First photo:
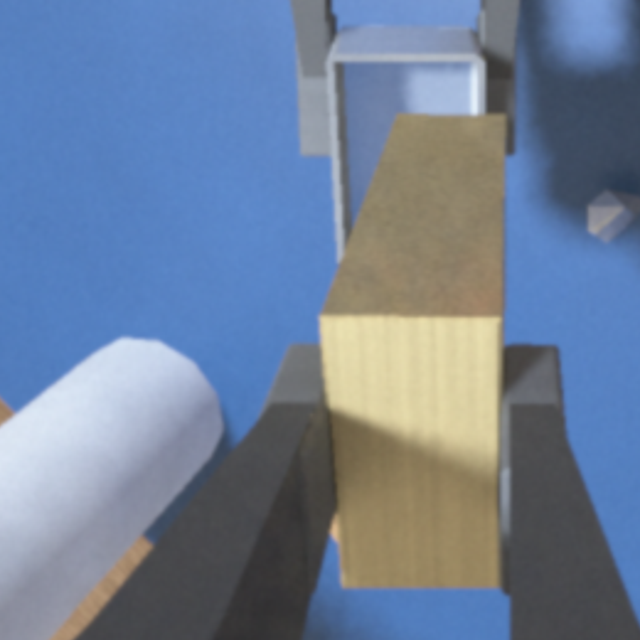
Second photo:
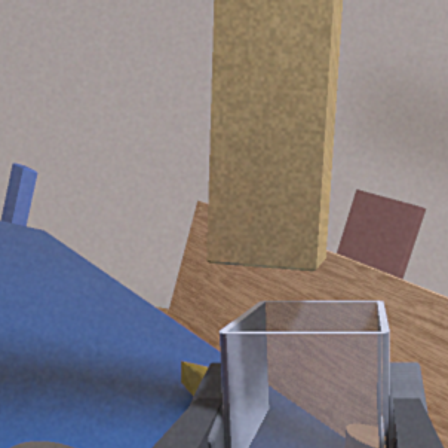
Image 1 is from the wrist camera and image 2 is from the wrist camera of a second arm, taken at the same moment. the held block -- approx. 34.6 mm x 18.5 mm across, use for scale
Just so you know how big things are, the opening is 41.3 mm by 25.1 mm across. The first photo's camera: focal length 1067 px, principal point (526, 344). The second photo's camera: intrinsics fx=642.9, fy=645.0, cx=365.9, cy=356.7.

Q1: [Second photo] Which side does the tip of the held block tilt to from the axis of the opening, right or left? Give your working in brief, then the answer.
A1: Tip at (274, 261)
30 mm back along its center line: (282, 98)
If it were straight, that would be at (269, 97)
The difference has a component of 13.0 px right
At about 5.44 px/mm, that's 13.0 / 5.44 = 2.4 mm
Its rear end leans asin(2.4 / 30) = 5° that way, so its tip points left
=> Left
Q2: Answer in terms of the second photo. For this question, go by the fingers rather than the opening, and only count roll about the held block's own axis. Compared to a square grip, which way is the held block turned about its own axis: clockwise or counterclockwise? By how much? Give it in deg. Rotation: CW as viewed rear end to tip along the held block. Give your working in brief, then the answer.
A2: Across its tip, its midline runs from (229, 257) to (319, 265)
Square in the fingers, that would run from (229, 257) to (319, 265)
So it's rolled about 0°
=> 0 deg
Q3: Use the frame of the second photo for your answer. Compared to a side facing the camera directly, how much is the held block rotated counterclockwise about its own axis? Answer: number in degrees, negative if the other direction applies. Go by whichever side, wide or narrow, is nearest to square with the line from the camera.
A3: -7
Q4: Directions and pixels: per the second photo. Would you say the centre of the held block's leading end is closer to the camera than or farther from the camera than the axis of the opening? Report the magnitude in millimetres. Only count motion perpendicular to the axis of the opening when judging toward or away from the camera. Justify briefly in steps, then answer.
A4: The second photo: tip at (274, 261), opening at (314, 314)
The first photo: tip at (453, 209), opening at (408, 175)
Let g be the gap along the axis, d the offset away from the second photo's camera, and s the offset to the right in the second photo
s ≈ -7.5 mm
In the second photo it looks 10.3 mm out along the axis: 0.99 g + 0.14 d = 10.3
In the first photo it looks 5.8 mm out along the axis: 0.3 g + 0.94 d + 0.15 s = 5.8
Solving: g = 9.8 mm, d = 4.2 mm
=> 4.2 mm farther
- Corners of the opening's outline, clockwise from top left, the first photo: (333, 61), (477, 62), (476, 277), (345, 279)
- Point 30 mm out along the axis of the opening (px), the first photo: (407, 232)
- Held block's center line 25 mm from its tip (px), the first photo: (445, 262)
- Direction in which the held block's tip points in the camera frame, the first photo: [-0.01, -0.45, 0.90]
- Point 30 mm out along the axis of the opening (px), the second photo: (311, 151)
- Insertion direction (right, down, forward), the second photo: [0.00, 0.98, 0.20]
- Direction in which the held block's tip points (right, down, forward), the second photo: [-0.08, 0.98, 0.20]
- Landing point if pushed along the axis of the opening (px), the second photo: (275, 311)
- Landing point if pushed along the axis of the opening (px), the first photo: (451, 192)
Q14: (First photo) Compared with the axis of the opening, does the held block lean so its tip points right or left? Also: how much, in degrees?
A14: 5 deg right
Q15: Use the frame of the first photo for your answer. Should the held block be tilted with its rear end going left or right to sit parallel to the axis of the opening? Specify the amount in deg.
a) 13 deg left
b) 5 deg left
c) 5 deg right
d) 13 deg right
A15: c
